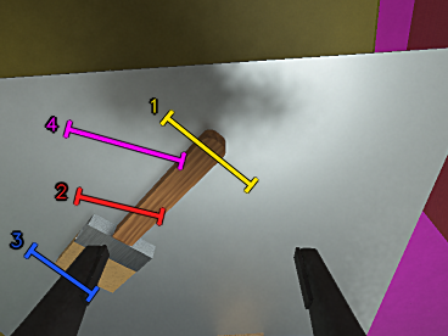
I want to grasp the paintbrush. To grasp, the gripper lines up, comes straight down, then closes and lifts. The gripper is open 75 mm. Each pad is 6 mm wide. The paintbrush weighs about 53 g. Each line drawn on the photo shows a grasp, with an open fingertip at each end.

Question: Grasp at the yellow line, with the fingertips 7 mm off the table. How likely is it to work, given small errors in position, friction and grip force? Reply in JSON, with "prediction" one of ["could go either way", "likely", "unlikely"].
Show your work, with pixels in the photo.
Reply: Open fingertips: (167, 117) and (251, 185)
Way in: clear.
The fingers overlap it by 5 mm from their tips.
Width at the pads: 17 mm
Once gripped, the pads press on it head-on.
Weight: about 53 g
Center of mass: (124, 236), 110 mm horizontally from the middle of where it's gripped
The pads can hold that.
Answer: {"prediction": "likely"}
